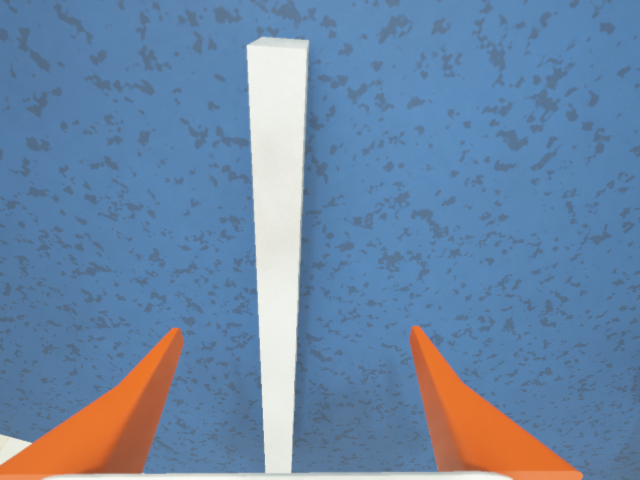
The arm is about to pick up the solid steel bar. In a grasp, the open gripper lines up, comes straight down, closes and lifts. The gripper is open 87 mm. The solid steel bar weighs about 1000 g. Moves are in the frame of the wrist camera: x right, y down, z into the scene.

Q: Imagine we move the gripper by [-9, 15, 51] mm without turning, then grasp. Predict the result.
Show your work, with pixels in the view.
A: Open fingertips: [203, 336] and [369, 335]
Their height above the table: 13 mm
Way in: clear.
The fingers overlap it by 18 mm from their tips.
Width at the pads: 16 mm
Once gripped, the pads press on it head-on.
Weight: about 1000 g
Center of mass: [280, 334], 5 mm horizontally from the middle of where it's gripped
The pads can hold that.
Answer: It's held firmly, and lifts cleanly.
